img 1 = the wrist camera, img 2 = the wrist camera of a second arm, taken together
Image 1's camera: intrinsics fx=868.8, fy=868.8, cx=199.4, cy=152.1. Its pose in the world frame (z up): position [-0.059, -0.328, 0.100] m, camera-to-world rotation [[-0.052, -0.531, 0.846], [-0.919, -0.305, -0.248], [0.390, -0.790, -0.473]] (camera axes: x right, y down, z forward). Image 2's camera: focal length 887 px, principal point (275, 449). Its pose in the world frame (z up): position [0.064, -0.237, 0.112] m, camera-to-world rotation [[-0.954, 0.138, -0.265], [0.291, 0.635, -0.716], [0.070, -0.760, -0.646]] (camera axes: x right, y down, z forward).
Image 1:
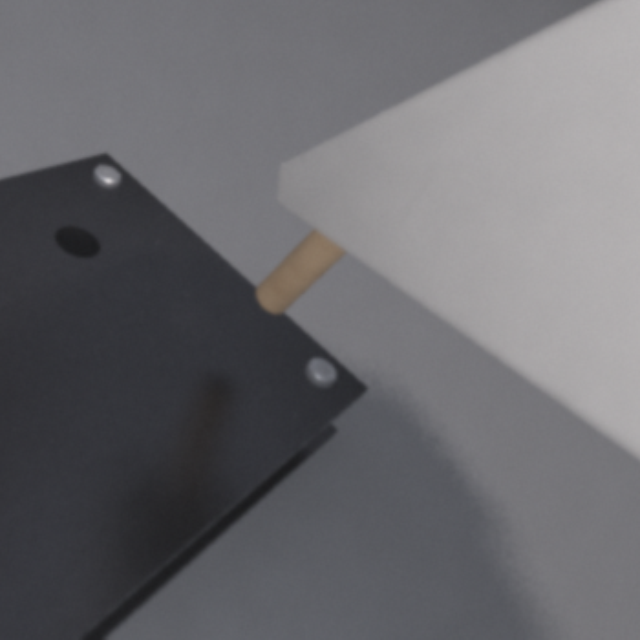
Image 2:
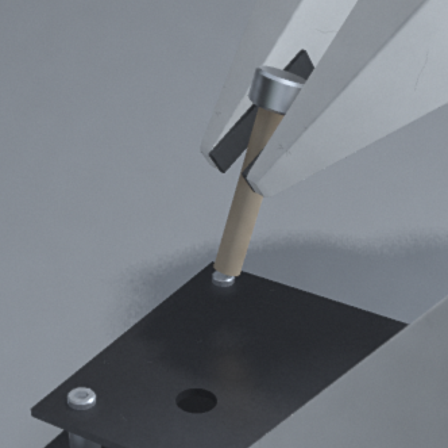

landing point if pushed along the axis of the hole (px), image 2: (225, 312)
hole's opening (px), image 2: (196, 400)
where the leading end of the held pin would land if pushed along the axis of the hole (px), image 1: (244, 342)
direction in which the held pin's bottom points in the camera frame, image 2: [-0.30, 0.81, 0.51]
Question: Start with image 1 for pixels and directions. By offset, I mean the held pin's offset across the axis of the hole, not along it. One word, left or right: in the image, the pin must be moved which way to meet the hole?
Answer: left
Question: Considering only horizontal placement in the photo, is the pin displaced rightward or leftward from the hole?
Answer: It's displaced rightward.
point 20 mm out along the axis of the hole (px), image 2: (198, 289)
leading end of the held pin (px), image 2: (226, 269)
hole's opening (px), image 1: (77, 241)
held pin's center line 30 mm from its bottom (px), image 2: (278, 95)
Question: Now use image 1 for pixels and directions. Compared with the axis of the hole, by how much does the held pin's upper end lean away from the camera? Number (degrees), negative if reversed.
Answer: -13
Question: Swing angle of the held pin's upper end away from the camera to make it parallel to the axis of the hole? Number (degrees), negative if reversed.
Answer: 13
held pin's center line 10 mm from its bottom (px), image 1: (313, 257)
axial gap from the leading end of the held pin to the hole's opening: 8.6 mm
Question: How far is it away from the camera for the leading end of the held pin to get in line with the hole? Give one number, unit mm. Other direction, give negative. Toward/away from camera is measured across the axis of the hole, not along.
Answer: 2.7
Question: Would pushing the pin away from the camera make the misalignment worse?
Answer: No
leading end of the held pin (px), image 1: (272, 297)
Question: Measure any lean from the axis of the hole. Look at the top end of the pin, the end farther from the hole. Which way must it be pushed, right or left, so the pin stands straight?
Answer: Left
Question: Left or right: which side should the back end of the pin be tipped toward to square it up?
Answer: Left
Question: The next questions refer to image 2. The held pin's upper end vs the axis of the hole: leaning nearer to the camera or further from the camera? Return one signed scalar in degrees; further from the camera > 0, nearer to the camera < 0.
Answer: 8
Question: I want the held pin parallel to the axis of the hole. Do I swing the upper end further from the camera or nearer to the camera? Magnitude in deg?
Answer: nearer, 8 degrees
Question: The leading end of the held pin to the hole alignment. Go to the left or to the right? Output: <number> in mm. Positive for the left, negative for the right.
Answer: 4.4
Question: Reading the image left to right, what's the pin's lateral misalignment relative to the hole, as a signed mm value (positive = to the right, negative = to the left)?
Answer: +4.4 mm
